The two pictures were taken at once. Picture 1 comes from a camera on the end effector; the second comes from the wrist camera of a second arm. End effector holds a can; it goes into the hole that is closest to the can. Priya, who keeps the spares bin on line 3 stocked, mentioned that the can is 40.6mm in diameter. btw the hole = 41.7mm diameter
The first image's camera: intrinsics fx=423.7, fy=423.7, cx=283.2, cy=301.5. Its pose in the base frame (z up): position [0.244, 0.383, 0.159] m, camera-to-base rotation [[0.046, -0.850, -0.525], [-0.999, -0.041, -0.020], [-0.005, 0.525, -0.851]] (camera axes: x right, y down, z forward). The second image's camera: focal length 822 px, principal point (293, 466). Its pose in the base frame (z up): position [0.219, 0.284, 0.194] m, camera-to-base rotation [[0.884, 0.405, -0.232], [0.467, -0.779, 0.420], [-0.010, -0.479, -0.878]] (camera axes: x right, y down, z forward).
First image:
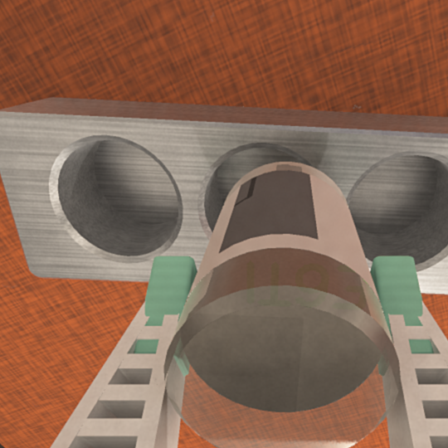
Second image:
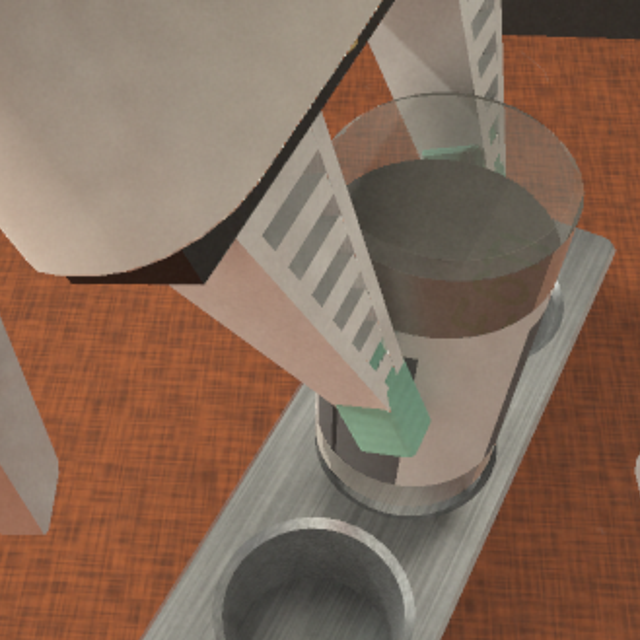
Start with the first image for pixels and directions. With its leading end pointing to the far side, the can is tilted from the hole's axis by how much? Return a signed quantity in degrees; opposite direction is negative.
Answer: -1

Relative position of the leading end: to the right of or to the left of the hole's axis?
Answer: Right

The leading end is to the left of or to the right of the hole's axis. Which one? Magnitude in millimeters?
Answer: Right, 8 mm

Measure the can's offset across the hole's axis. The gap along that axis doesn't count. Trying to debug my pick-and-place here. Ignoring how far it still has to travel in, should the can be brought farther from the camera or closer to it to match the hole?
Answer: Farther

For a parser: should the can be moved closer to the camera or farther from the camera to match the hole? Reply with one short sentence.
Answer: It should be moved farther from the camera.
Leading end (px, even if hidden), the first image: (285, 225)
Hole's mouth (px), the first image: (262, 210)
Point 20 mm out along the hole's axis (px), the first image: (259, 233)
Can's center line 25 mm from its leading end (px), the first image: (284, 260)
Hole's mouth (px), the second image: (405, 437)
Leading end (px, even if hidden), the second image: (403, 431)
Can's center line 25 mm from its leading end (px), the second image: (415, 366)
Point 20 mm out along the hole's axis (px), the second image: (415, 392)
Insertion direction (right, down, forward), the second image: [0.01, 0.48, 0.88]
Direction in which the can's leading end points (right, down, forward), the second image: [0.02, 0.49, 0.87]
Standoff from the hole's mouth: 15 mm
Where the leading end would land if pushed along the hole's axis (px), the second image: (396, 463)
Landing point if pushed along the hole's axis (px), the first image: (285, 208)

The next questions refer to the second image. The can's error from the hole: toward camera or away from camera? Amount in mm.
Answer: Toward camera, 8 mm.
